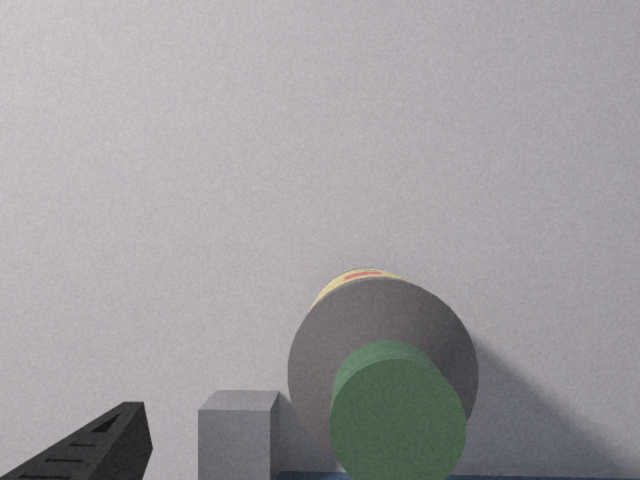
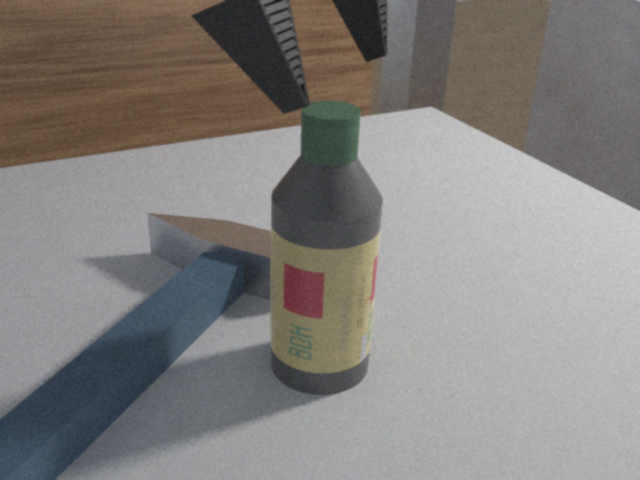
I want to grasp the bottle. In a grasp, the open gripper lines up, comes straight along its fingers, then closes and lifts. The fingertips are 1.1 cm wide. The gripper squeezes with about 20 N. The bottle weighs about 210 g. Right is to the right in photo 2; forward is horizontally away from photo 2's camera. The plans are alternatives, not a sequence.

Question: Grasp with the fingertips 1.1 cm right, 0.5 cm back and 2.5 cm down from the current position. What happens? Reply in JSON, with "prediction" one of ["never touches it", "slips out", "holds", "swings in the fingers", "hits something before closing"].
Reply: {"prediction": "holds"}

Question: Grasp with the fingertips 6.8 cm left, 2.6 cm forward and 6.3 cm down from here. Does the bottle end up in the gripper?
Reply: No.

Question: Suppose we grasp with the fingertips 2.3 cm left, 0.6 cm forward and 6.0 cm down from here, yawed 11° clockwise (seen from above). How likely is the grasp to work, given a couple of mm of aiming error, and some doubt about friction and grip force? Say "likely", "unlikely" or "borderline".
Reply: unlikely
